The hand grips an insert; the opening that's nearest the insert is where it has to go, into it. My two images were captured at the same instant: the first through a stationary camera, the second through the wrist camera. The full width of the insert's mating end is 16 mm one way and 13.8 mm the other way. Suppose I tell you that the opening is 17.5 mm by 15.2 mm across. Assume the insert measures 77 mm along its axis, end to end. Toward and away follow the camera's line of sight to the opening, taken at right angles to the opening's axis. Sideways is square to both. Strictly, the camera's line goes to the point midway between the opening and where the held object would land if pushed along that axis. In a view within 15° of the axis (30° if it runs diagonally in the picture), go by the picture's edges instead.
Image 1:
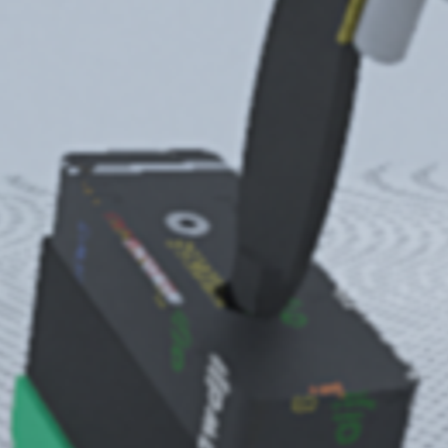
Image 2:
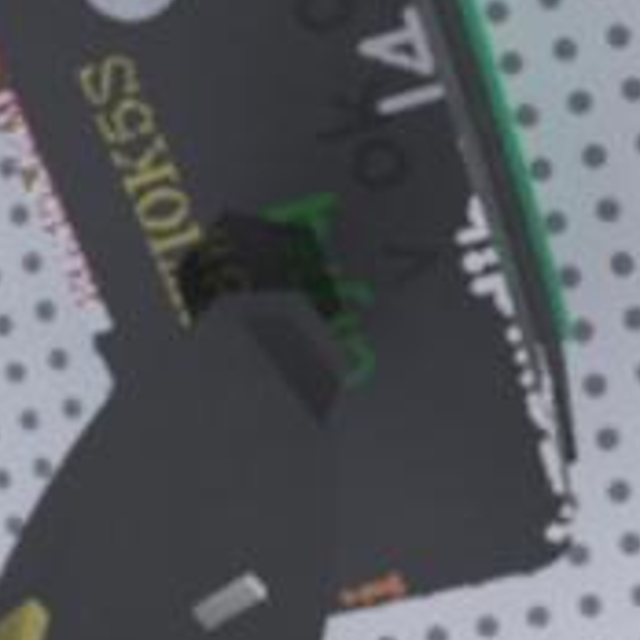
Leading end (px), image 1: (261, 306)
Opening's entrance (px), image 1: (250, 297)
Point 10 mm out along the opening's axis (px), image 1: (258, 256)
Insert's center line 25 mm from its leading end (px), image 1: (283, 199)
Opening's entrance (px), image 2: (256, 290)
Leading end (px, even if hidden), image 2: (275, 339)
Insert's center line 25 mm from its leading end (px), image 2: (233, 449)
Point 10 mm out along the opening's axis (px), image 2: (239, 329)
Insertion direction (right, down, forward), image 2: [0.12, -0.54, 0.83]
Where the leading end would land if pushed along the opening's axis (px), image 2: (276, 335)
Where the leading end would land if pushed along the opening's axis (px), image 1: (261, 310)

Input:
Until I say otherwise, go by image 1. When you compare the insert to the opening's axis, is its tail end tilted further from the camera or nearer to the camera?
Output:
Further

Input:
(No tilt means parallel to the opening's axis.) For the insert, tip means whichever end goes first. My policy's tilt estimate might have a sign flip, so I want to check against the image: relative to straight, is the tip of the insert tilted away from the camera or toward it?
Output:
The tip is tilted toward the camera.

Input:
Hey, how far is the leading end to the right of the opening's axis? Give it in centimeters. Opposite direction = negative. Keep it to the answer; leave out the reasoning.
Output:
0.28

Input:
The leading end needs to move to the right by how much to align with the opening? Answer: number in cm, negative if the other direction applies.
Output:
-0.28

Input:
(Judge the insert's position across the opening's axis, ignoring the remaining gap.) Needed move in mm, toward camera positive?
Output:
-4.4 mm

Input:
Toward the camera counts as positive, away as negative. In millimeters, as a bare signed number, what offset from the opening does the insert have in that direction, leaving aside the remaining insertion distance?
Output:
4.4

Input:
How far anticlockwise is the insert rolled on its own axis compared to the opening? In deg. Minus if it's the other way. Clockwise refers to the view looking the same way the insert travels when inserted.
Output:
17.5

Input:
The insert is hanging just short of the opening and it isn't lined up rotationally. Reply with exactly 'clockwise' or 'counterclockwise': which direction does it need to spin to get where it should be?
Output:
clockwise
